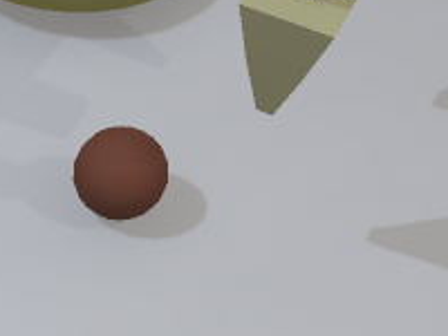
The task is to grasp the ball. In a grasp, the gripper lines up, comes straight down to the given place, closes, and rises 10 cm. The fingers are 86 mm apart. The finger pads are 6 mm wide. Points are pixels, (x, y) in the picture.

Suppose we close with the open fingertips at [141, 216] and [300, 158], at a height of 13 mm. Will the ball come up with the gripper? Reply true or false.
false
